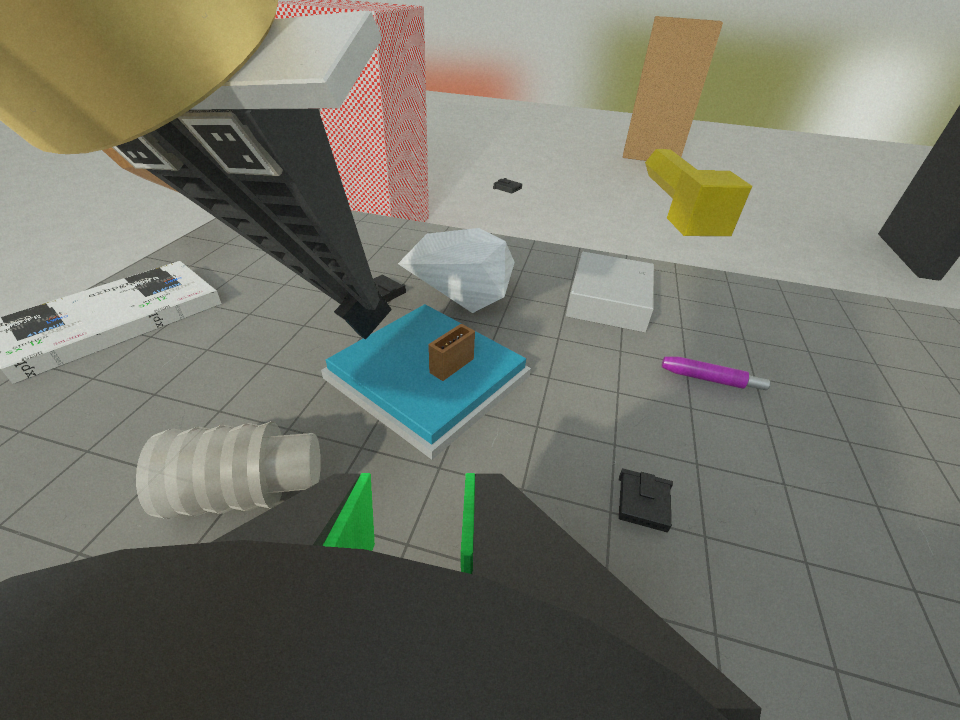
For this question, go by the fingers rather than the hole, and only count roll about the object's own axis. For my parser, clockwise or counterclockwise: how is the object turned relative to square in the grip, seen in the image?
clockwise
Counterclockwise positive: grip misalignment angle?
-20°
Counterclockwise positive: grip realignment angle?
+20°
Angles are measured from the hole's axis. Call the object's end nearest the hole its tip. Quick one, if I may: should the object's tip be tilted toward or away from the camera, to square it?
Toward
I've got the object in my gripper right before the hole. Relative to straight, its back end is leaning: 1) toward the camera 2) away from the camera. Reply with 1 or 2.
1
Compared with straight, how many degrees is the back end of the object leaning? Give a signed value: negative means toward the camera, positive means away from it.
-21°
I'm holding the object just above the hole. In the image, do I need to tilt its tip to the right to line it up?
No
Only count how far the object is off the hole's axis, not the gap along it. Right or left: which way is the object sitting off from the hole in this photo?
left
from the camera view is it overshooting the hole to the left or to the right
to the left
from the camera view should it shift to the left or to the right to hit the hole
to the right
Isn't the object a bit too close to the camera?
No
